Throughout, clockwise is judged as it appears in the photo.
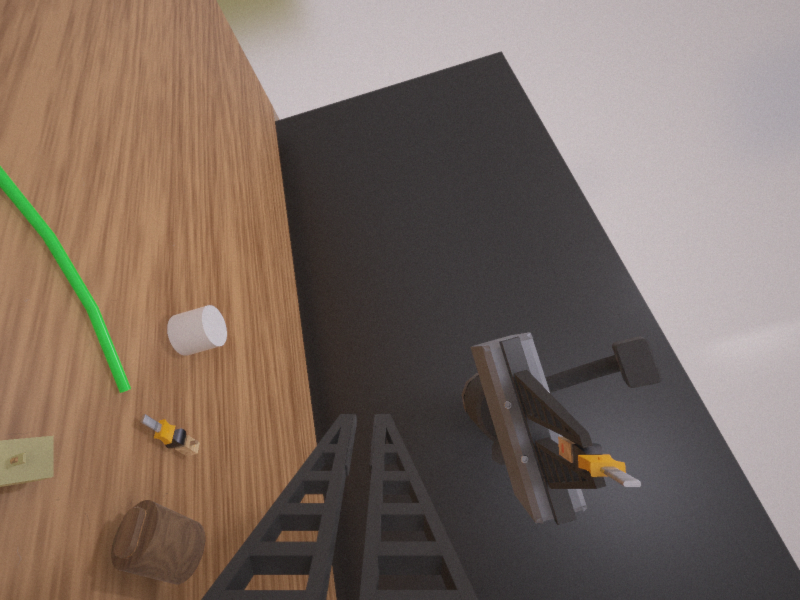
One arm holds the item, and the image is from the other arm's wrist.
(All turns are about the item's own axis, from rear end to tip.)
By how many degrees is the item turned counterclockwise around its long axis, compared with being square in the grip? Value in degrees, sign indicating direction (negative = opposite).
-14.7
